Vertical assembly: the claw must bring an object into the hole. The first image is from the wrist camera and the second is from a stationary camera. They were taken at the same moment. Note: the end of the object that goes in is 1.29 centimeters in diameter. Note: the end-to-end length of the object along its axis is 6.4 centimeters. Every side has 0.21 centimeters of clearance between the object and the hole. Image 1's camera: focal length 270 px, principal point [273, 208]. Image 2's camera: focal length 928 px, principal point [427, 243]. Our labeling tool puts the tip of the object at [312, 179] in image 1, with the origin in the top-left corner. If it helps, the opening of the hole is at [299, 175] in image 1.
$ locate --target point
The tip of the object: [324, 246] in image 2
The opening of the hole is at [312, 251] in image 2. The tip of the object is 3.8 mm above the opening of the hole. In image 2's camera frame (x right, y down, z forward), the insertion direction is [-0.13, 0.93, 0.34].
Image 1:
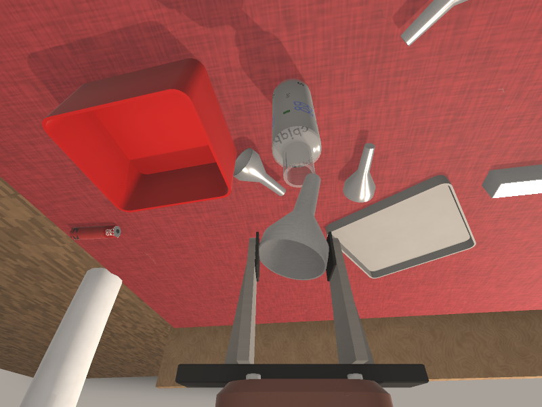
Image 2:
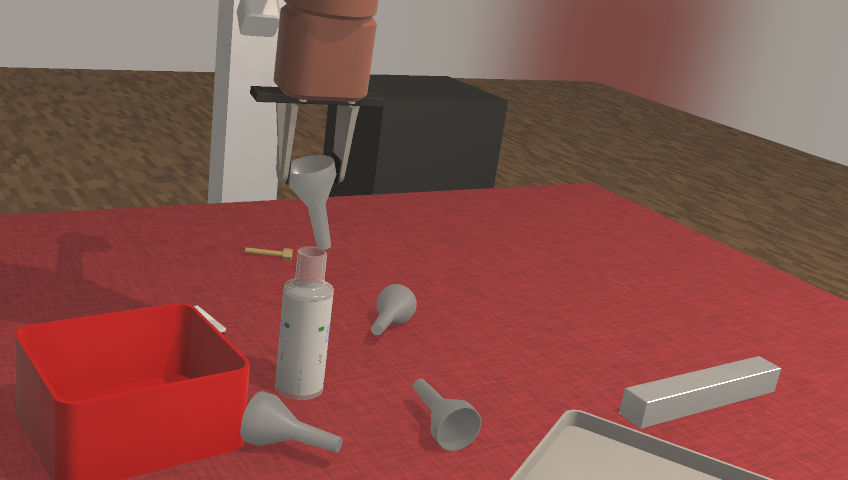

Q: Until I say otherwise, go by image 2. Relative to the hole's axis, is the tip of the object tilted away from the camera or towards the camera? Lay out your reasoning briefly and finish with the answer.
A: If it were straight, the object would be seen about 69° from end-on
It's seen about 65° from end-on
Its rear end leans 69 - 65 = 4° towards the camera, so its tip points away from the camera
=> Away

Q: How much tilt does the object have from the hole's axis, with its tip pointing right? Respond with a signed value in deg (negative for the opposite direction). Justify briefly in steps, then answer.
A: Tip at [324, 246]
50 mm back along its center line: [312, 183]
If it were straight, that would be at [330, 181]
The difference has a component of 18.1 px left
At about 1.42 px/mm, that's 18.1 / 1.42 = 12.7 mm
Its rear end leans asin(12.7 / 50) = 15° that way, so its tip points right
=> 15

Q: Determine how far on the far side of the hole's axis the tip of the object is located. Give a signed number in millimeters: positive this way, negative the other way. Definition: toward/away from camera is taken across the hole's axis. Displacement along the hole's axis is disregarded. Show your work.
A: Image 2: tip at [324, 246], hole at [312, 251]
Image 1: tip at [312, 179], hole at [299, 175]
Let g be the gap along the axis, d the offset away from image 2's camera, and s the offset to the right in image 2
s ≈ 8.1 mm
In image 2 it looks 4.6 mm out along the axis: 0.93 g + 0.36 d = 4.6
In image 1 it looks 3.4 mm out along the axis: 0.65 g - 0.67 d + 0.36 s = 3.4
Solving: g = 3.8 mm, d = 3.0 mm
=> 3.0

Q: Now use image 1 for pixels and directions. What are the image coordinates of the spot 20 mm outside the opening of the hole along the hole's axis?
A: [301, 196]

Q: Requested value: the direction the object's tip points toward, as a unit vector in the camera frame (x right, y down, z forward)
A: [0.27, -0.70, 0.66]

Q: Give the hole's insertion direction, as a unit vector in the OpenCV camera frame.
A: [0.00, -0.74, 0.68]

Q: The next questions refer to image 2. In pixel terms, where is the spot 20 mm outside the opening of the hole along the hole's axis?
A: [315, 226]

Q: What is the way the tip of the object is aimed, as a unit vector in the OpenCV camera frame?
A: [0.12, 0.89, 0.43]

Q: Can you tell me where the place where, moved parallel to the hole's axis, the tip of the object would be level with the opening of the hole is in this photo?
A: [323, 251]

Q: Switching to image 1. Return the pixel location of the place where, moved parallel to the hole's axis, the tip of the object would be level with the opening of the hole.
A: [312, 175]
